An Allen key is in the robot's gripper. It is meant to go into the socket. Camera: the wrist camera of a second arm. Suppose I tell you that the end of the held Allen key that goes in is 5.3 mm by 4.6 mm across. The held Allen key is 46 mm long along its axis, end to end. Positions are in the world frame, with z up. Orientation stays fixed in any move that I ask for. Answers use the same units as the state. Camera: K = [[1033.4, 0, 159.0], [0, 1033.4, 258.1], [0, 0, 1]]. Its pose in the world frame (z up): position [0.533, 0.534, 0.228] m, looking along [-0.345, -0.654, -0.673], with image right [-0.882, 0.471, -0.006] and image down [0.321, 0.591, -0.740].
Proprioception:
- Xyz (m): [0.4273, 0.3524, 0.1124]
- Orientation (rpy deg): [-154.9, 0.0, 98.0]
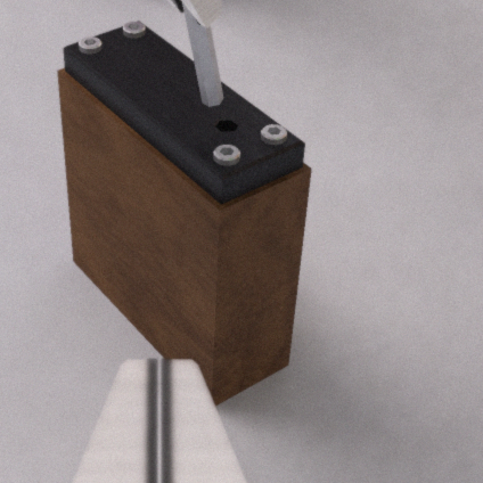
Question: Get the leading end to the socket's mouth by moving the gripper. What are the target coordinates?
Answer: [0.4234, 0.3528, 0.1046]
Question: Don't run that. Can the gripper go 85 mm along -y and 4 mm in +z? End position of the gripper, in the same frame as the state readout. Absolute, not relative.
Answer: [0.4273, 0.2674, 0.1164]
